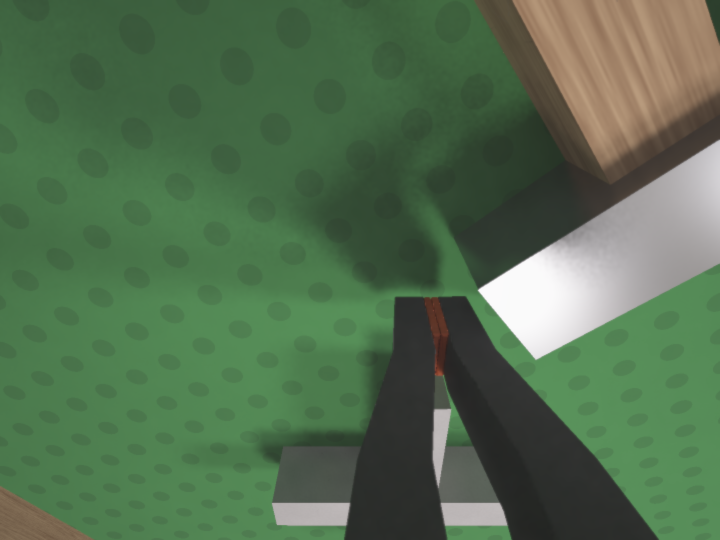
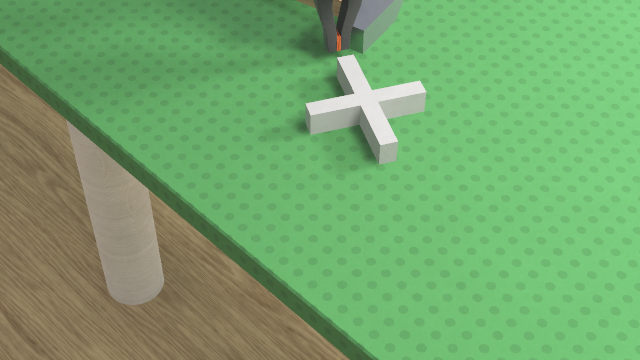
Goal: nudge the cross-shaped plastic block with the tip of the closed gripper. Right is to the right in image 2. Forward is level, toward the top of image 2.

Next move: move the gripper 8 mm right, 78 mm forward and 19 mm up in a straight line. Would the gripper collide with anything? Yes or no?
Yes
